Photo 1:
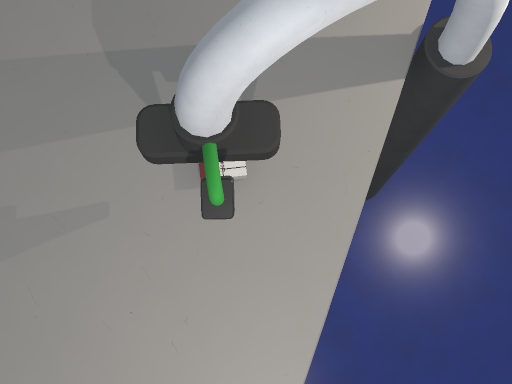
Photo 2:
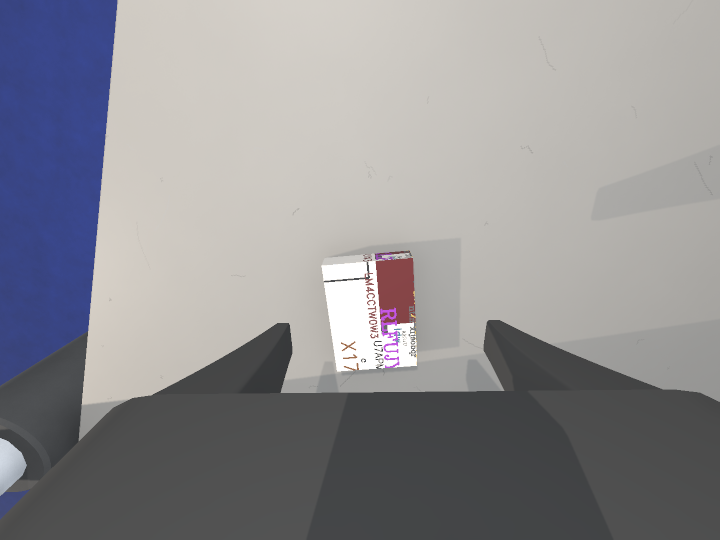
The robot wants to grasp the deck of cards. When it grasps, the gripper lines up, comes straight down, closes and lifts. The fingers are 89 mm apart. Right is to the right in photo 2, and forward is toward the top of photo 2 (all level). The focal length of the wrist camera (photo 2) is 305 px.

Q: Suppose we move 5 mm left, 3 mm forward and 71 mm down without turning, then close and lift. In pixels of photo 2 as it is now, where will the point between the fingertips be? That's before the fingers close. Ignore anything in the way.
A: (373, 274)

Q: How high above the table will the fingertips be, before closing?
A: 10 mm

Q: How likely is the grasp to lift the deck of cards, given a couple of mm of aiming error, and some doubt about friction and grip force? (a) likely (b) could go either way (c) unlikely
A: a

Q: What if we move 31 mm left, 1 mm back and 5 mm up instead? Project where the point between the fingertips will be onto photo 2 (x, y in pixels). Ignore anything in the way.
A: (319, 343)

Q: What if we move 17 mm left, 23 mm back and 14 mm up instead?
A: (350, 398)

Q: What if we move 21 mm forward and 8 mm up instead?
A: (390, 303)

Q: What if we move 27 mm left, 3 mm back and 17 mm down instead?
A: (332, 322)
